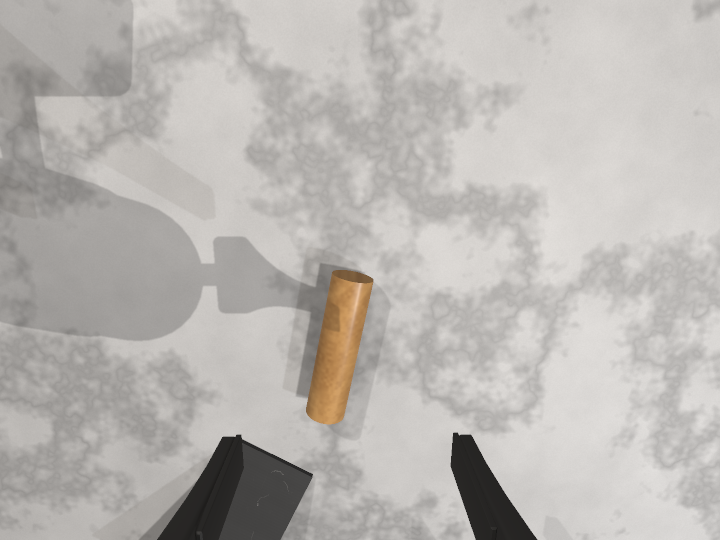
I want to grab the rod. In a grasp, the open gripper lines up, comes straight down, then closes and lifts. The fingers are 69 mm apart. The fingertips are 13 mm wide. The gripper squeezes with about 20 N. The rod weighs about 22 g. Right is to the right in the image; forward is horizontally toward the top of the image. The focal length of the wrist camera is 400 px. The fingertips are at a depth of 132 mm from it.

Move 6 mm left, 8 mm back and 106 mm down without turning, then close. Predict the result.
It's held firmly, and lifts cleanly.

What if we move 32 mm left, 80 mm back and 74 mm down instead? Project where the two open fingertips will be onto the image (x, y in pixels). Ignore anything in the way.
(228, 485) and (353, 483)

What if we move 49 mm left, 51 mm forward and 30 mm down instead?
(119, 277) and (308, 278)
